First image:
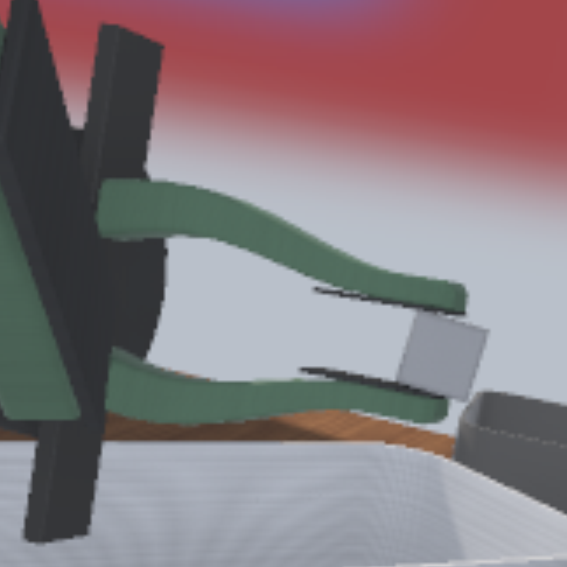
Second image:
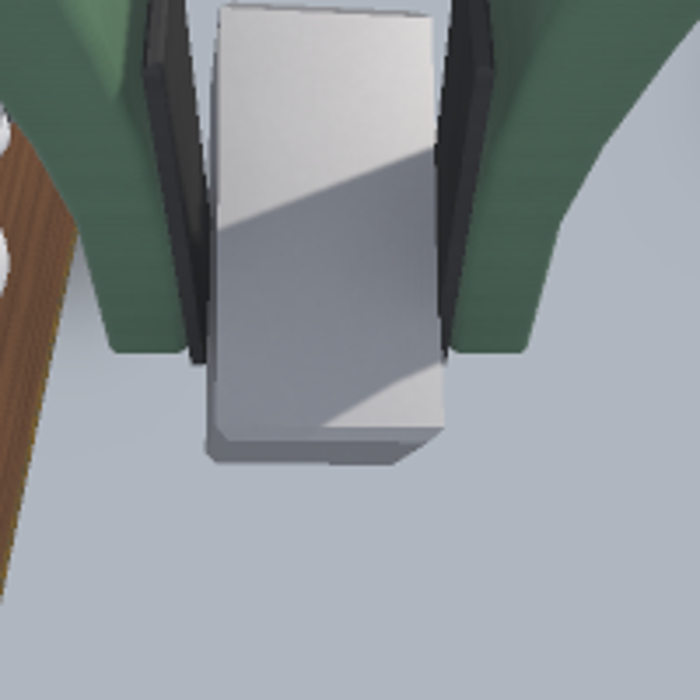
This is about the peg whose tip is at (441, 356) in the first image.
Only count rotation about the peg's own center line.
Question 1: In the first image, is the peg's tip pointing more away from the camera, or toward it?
toward
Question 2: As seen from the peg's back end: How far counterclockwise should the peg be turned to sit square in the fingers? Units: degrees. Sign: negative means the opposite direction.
-7
